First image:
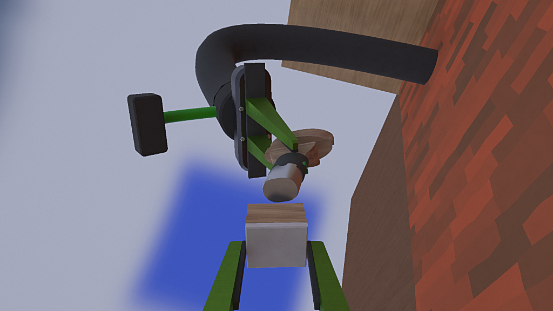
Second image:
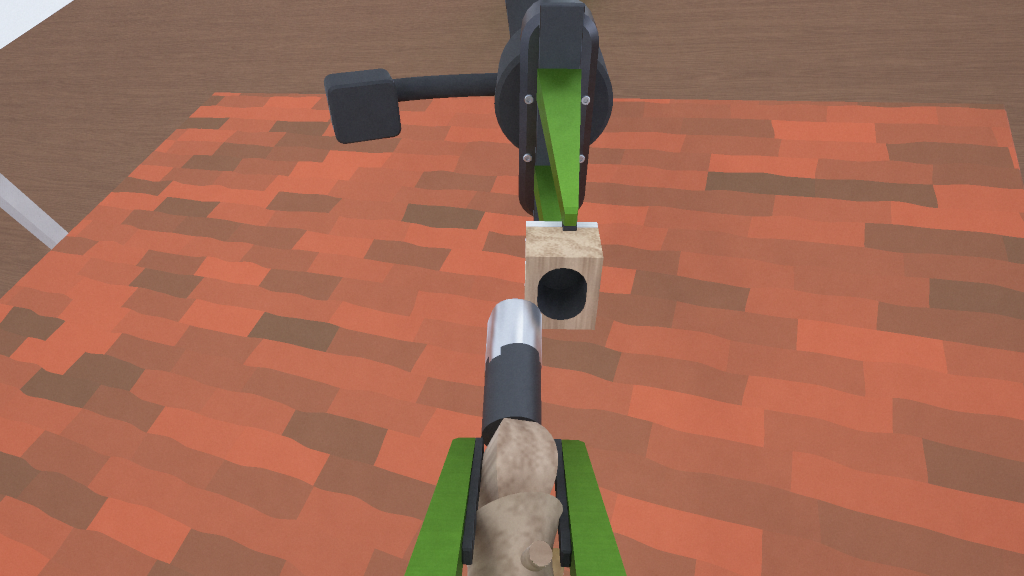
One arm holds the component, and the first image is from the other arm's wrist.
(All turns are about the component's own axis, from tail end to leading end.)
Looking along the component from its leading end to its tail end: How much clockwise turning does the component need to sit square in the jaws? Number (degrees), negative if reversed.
15
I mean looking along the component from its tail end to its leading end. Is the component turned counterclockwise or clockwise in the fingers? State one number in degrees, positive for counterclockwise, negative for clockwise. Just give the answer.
-15
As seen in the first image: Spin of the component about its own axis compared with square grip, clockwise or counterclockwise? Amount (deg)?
Counterclockwise, 15 deg
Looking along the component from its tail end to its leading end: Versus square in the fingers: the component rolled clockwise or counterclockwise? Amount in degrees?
Clockwise, 15 deg
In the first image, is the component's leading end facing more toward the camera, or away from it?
Toward
